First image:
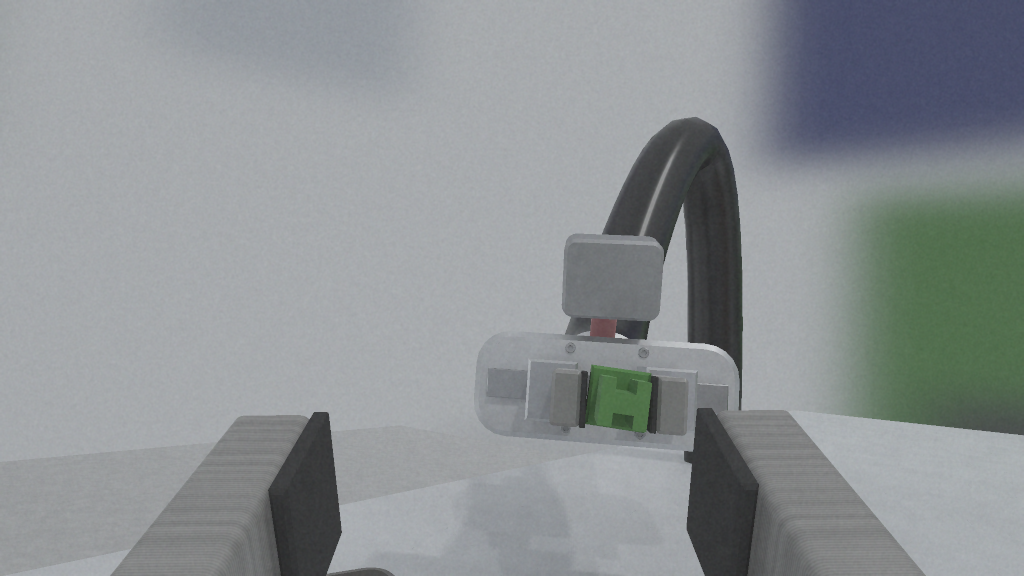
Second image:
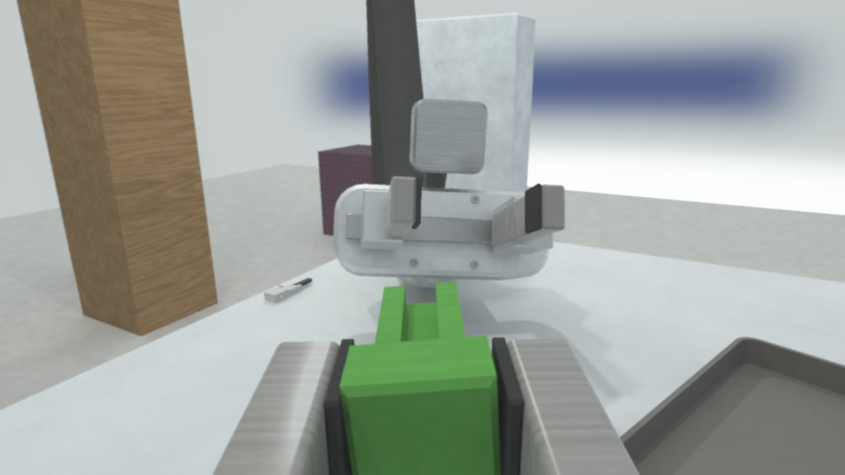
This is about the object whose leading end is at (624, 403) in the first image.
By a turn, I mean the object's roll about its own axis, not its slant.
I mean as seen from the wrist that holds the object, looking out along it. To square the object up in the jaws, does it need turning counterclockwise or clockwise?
Clockwise
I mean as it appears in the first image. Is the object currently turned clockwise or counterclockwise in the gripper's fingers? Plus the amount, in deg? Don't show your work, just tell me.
Clockwise, 4.2 degrees
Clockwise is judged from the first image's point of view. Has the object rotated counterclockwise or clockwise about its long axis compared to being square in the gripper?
Clockwise
